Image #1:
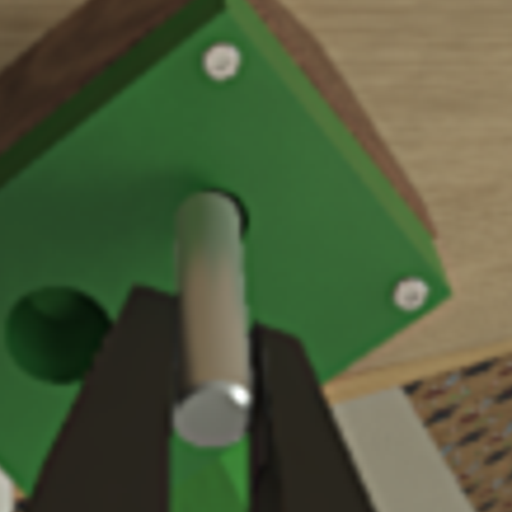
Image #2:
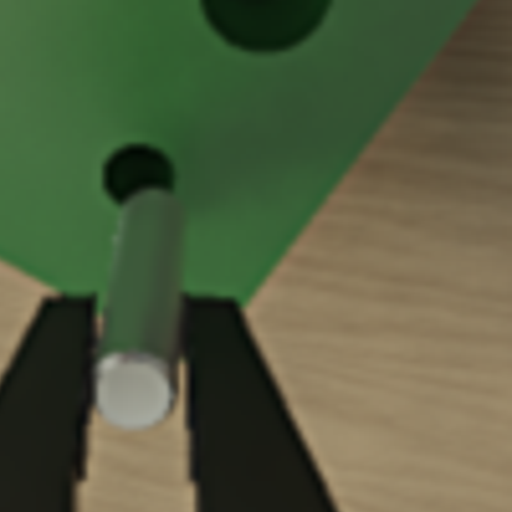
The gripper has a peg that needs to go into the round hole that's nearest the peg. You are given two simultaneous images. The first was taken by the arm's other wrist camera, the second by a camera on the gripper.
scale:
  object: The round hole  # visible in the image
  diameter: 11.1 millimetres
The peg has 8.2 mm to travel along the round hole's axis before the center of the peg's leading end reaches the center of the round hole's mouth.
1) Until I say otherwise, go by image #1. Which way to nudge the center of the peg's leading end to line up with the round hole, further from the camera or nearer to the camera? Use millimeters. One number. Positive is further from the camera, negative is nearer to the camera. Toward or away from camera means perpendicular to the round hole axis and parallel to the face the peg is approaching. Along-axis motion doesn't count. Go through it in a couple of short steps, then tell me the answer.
Image #1: tip at (207, 218), round hole at (214, 220)
Image #2: tip at (154, 220), round hole at (138, 177)
Let g be the gap along the axis, d the offset away from image #1's camera, and s the offset to the right in image #1
s ≈ -1.2 mm
In image #1 it looks -0.4 mm out along the axis: 0.37 g + 0.93 d + 0.01 s = -0.4
In image #2 it looks 6.0 mm out along the axis: 0.39 g - 0.85 d + 0.34 s = 6.0
Solving: g = 8.3 mm, d = -3.7 mm
So: 3.7

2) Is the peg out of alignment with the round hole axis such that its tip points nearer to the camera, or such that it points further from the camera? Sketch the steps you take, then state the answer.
Tip at (207, 218)
50 mm back along its center line: (212, 399)
If it were straight, that would be at (207, 371)
The difference has a component of 28.1 px further from the camera
At about 7.16 px/mm, that's 28.1 / 7.16 = 3.9 mm
Its rear end leans asin(3.9 / 50) = 4° that way, so its tip points nearer to the camera
So: nearer

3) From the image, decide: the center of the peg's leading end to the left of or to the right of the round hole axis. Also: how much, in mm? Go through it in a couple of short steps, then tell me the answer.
Tip at (207, 218), round hole at (214, 220)
Gap along the axis ≈ 8.2 mm
Pushed straight in, it lands at (207, 199)
Its miss has a component of 7.3 px to the left
Scale that way ≈ 6.19 px/mm
Offset = 7.3 / 6.19 = 1.2 mm
So: 1.2 mm left
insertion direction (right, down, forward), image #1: [-0.01, -0.44, 0.90]
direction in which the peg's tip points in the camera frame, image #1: [-0.02, -0.51, 0.86]
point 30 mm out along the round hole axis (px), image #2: (135, 269)
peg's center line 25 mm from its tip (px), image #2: (145, 289)
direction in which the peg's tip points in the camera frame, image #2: [0.04, -0.41, 0.91]
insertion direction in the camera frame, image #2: [0.01, -0.47, 0.88]
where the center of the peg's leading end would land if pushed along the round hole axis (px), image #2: (154, 197)

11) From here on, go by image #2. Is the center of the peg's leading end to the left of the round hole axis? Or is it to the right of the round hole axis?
right

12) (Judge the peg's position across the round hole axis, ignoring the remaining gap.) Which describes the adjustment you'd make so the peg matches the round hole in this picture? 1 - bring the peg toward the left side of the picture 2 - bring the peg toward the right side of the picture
1

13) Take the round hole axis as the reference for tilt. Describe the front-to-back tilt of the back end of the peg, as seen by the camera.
Leaning toward the camera

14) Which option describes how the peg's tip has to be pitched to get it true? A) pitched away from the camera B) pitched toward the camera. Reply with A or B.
B
